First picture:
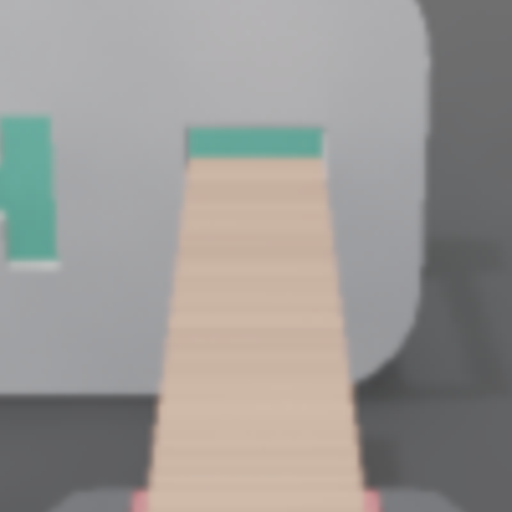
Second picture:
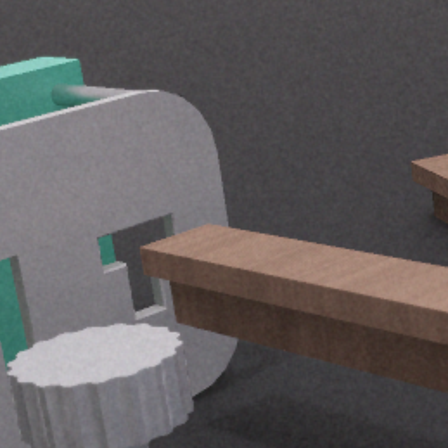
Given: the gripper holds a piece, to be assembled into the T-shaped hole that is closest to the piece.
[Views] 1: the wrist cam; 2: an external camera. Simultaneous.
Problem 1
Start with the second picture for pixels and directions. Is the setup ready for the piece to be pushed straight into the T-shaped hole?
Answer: Yes. It's lined up and straight, so guide it straight in.
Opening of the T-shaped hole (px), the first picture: [256, 193]
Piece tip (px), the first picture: [255, 222]
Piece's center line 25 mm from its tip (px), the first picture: [255, 292]
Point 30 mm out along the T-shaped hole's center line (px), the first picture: [256, 270]
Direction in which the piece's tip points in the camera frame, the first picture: [0.00, -0.38, 0.93]
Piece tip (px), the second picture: [181, 277]
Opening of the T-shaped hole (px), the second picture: [143, 270]
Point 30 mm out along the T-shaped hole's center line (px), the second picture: [235, 290]
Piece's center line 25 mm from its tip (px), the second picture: [261, 295]
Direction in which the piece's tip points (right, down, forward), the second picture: [-0.69, -0.19, 0.69]
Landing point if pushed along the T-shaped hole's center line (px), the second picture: [143, 268]
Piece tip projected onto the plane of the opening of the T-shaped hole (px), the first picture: [255, 191]
